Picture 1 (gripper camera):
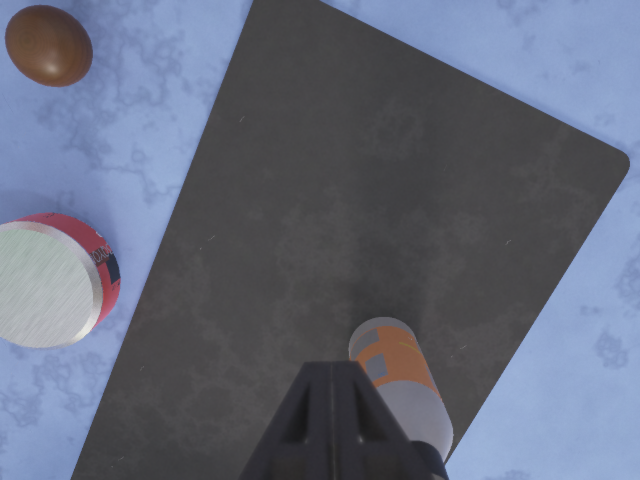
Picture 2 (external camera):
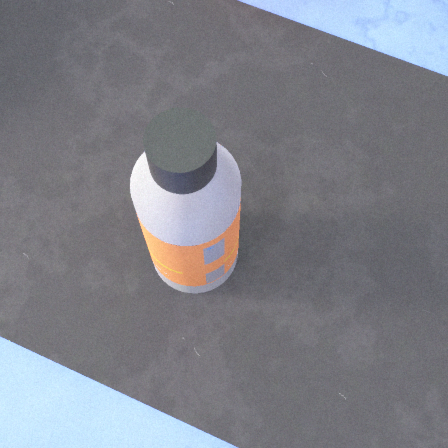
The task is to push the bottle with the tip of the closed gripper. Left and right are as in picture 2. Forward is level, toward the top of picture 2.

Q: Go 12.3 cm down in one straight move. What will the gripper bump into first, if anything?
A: Nothing
